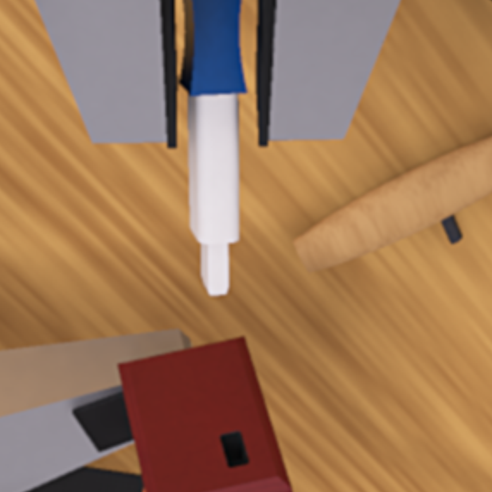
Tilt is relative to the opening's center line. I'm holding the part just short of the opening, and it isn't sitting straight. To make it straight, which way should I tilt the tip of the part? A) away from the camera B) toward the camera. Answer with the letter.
A
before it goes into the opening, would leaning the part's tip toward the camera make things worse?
yes
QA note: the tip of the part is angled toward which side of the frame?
Left
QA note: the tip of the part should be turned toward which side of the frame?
Right
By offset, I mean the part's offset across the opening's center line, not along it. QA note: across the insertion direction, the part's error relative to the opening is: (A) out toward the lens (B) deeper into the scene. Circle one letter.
B
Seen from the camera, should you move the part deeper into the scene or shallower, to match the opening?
Shallower
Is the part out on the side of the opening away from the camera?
Yes
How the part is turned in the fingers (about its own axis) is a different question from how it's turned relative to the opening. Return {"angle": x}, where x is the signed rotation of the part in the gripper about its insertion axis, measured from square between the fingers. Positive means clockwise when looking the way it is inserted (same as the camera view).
{"angle": -10}
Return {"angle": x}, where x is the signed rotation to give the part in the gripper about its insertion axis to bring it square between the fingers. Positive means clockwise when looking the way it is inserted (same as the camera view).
{"angle": 10}
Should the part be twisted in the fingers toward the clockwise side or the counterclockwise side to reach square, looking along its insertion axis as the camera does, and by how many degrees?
the clockwise side, 10 degrees
